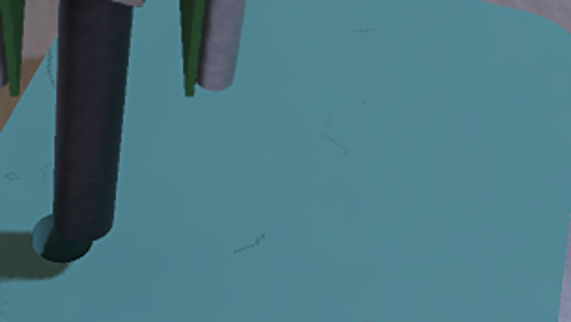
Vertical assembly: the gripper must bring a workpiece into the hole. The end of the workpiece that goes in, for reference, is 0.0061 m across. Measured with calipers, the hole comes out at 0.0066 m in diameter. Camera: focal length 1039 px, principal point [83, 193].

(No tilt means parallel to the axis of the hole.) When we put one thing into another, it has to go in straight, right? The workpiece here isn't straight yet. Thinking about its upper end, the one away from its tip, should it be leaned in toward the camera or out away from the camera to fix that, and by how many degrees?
In toward the camera, 4 degrees.
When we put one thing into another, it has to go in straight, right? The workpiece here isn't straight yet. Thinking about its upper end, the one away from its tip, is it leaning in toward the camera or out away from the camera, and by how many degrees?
Out away from the camera, 4 degrees.
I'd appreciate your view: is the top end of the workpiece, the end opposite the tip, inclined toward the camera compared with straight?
No
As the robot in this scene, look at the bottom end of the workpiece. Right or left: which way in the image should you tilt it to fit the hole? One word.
right
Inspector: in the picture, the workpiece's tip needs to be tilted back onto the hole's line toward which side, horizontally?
Right
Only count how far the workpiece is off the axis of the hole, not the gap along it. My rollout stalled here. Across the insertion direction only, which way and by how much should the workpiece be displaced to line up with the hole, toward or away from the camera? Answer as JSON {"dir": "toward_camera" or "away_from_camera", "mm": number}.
{"dir": "away_from_camera", "mm": 2}
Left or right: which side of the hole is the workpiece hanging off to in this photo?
right
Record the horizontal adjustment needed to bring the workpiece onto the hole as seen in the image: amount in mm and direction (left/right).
2 mm left
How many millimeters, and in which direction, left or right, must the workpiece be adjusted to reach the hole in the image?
2 mm, left
